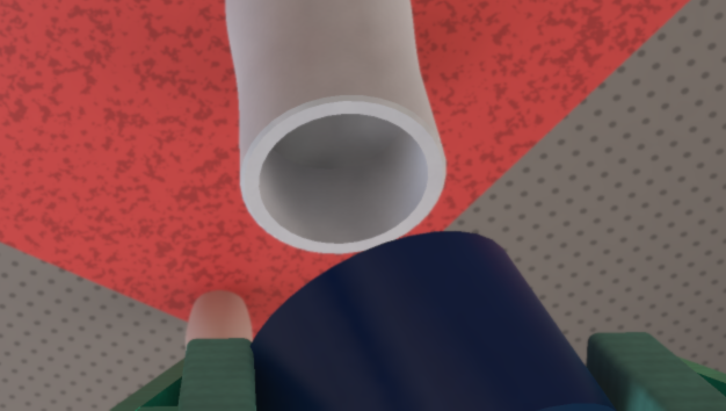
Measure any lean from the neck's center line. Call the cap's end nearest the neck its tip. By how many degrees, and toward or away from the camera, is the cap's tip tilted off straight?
11 degrees, toward the camera.

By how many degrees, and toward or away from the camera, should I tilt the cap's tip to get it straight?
11 degrees, away from the camera.

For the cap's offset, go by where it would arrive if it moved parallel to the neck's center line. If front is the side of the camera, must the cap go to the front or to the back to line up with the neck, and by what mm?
To the back, 5.1 mm.

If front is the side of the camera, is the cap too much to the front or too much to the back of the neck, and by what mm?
Too much to the front, 5.1 mm.

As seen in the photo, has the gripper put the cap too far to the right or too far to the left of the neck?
It has put it too far to the right.

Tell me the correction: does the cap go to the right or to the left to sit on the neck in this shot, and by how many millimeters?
To the left, 1.5 millimeters

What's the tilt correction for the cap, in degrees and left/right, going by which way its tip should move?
17° right

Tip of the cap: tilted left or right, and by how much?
Left by 17°
